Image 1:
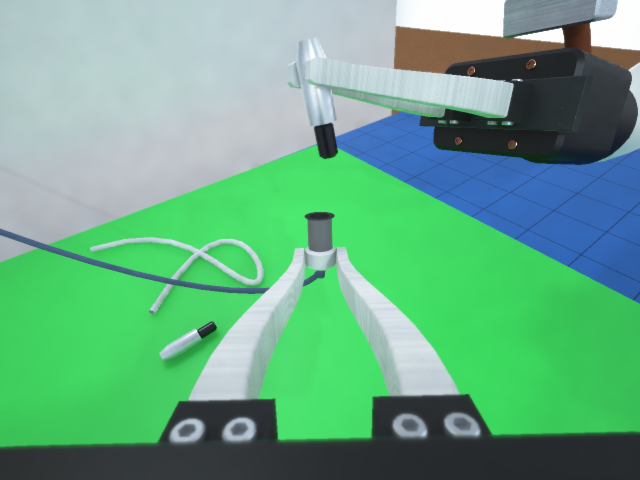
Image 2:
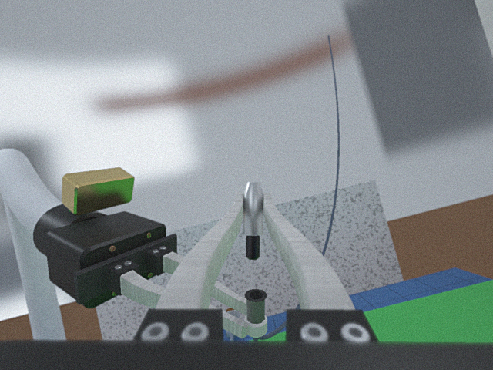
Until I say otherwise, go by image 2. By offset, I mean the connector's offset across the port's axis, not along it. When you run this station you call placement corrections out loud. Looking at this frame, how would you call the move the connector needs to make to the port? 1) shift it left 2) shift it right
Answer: 2

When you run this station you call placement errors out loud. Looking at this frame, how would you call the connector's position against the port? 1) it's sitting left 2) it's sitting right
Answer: 1

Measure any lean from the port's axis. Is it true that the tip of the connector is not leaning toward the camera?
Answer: No

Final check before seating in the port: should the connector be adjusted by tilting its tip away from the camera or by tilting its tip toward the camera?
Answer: It should be adjusted by tilting its tip 11° away from the camera.

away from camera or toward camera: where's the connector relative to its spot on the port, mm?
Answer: toward camera, 4.4 mm
